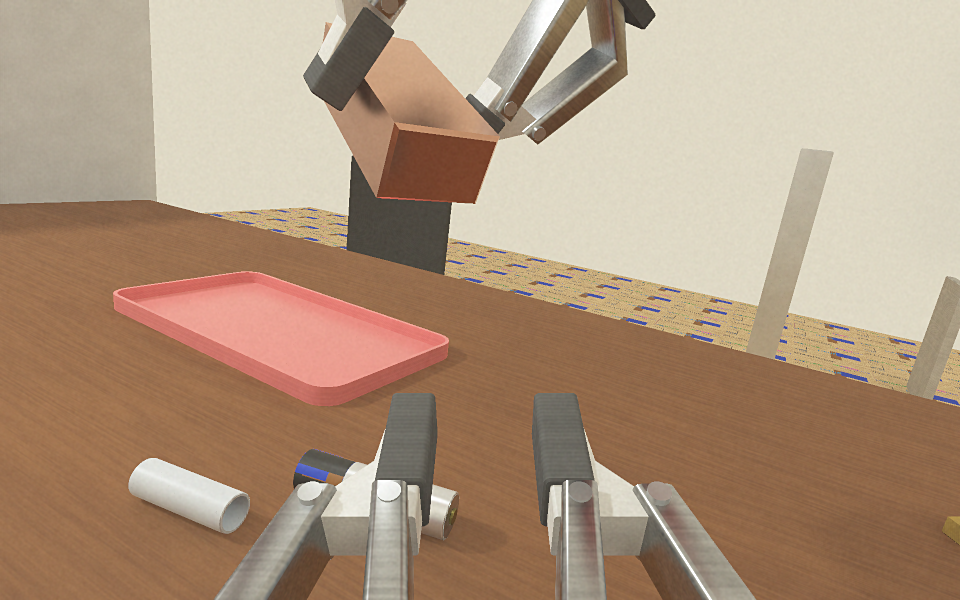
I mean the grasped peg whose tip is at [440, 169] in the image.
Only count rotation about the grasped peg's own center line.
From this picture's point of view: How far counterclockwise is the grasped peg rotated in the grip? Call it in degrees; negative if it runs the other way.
25
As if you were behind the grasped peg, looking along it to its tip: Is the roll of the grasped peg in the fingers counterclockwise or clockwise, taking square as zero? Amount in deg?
Clockwise, 25°
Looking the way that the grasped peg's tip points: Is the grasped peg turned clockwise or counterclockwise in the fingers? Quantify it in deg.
Clockwise, 25°
